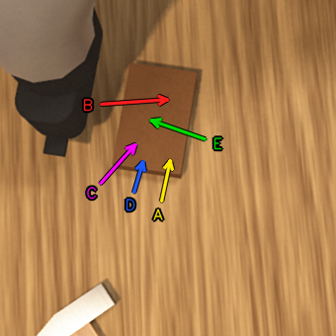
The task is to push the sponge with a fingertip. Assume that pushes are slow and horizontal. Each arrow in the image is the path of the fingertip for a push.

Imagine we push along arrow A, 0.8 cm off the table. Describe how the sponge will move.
It slides, and turns counterclockwise by about 5° (seen from above).
